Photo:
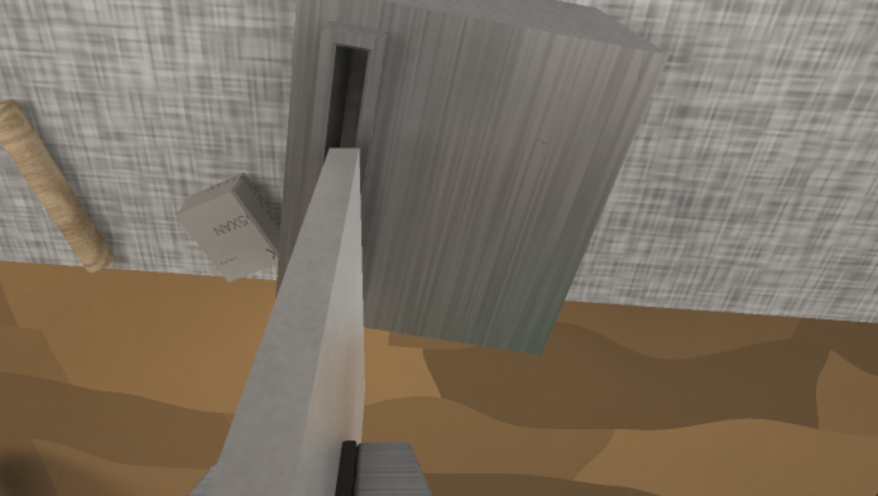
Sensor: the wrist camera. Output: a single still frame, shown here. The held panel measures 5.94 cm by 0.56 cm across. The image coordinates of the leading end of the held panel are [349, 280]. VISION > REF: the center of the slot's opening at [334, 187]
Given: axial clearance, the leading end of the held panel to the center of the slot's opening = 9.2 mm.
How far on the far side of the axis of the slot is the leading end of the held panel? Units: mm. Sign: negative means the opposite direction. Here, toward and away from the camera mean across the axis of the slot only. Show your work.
Leading end at [349, 280], slot at [334, 187]
Gap along the axis ≈ 9.2 mm
Pushed straight in, it lands at [354, 253]
Its miss has a component of 59.4 px away from the camera
Scale that way ≈ 3.78 px/mm
Offset = 59.4 / 3.78 = 15.7 mm
Answer: 15.7
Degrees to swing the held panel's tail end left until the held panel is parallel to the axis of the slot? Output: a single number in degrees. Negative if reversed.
2
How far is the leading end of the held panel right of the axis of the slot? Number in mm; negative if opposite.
7.8
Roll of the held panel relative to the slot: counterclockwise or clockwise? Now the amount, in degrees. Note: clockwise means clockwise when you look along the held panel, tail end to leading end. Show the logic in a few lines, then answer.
Across its leading end, its midline runs from [335, 280] to [362, 280]
Matched to the slot, that would run from [335, 278] to [362, 282]
So it's rolled about 9° counterclockwise
Answer: counterclockwise, 9°
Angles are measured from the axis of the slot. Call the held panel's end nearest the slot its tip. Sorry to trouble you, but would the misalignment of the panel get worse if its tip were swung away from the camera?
Yes
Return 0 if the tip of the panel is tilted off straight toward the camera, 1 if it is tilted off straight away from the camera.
1
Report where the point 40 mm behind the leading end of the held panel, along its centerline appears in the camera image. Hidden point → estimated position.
[325, 444]
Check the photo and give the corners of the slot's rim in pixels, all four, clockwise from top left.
[335, 46], [368, 52], [333, 296], [308, 292]
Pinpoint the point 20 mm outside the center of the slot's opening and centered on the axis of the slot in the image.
[316, 243]
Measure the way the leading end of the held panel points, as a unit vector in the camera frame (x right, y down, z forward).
[-0.02, -0.38, 0.93]
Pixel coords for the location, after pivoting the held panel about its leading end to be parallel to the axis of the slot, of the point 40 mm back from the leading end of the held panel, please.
[311, 463]
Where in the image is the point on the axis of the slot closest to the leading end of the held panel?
[327, 211]
